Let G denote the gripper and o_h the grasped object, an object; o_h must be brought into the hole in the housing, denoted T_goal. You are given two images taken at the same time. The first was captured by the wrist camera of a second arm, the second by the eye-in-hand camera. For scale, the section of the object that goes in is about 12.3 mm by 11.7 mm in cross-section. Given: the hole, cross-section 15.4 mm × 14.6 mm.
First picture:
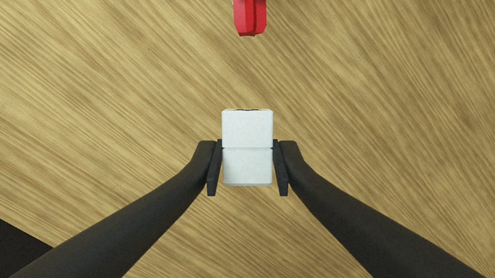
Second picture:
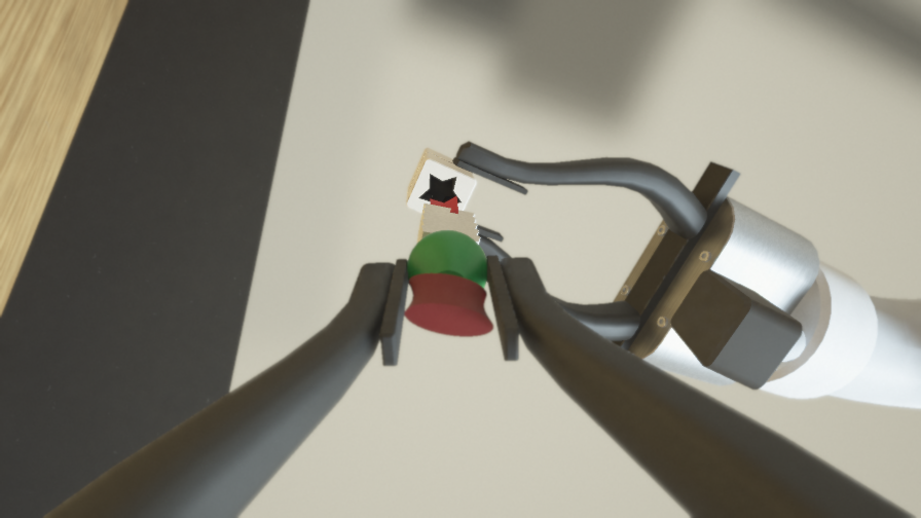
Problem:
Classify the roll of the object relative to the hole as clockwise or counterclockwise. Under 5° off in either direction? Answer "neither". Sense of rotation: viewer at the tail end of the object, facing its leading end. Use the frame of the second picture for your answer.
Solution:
counterclockwise
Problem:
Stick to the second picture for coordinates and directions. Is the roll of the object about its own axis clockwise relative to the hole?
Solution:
no
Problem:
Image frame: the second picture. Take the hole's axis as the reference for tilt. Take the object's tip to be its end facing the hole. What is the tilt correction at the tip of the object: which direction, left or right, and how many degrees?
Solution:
Left, 2.0°
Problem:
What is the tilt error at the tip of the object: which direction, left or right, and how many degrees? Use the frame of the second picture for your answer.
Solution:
Right, 2.0°
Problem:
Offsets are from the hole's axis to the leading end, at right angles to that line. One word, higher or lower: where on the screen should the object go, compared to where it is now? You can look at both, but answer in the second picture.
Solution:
lower
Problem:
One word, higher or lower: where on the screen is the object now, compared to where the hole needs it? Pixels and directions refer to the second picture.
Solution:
higher
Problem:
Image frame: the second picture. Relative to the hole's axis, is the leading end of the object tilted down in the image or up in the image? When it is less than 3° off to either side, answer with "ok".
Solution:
ok
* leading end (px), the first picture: (249, 33)
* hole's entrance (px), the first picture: (247, 109)
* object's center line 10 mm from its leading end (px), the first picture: (248, 5)
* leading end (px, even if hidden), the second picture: (445, 212)
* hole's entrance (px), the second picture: (441, 193)
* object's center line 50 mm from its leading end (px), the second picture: (448, 282)
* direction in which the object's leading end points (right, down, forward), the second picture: [-0.04, -0.37, 0.93]
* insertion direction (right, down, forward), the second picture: [-0.07, -0.34, 0.94]
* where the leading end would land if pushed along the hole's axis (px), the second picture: (441, 191)
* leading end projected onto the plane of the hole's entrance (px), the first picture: (249, 109)
